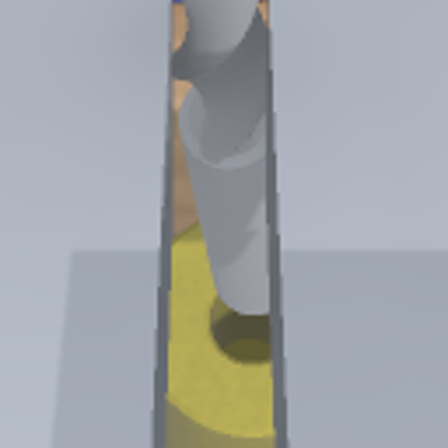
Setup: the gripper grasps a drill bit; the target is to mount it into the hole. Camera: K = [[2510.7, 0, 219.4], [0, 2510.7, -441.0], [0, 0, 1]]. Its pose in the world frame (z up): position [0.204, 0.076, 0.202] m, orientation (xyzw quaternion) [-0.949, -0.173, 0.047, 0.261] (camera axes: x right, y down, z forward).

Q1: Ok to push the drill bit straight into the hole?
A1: No. Tilt the drill bit's upper end 3 degrees right, pivoting on its lower end. Then guide it straight in.

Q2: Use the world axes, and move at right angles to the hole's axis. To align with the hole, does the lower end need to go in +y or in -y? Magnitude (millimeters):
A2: 0.0 mm

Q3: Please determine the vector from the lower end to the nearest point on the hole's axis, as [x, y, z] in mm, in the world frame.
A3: [-0.1, 0.0, 0.0]

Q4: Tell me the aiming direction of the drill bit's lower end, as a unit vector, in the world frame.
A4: [0.05, 0.02, -1.00]

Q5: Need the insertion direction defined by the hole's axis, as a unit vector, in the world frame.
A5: [0.00, 0.00, -1.00]

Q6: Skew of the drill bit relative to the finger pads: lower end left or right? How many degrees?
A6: Right, 3 degrees

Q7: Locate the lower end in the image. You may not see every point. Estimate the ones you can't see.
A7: [255, 274]

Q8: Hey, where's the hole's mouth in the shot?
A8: [251, 318]

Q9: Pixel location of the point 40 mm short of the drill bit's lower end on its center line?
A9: [221, 72]

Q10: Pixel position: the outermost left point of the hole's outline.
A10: [209, 318]

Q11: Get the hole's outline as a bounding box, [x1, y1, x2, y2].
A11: [209, 275, 294, 361]

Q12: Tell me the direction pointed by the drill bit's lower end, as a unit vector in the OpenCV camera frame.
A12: [0.06, 0.51, 0.86]

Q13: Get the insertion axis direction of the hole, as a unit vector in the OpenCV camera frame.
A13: [0.00, 0.51, 0.86]

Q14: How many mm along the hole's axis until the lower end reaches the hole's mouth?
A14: Hard to tell when looking along the axis: about 0 to 19 mm. A side view would settle it.

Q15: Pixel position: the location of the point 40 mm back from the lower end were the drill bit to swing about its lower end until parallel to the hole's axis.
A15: [264, 71]

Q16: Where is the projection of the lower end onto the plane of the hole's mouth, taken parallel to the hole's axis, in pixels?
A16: [253, 319]

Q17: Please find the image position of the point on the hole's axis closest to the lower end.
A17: [253, 274]

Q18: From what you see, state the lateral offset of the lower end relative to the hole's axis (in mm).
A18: 0.1 mm
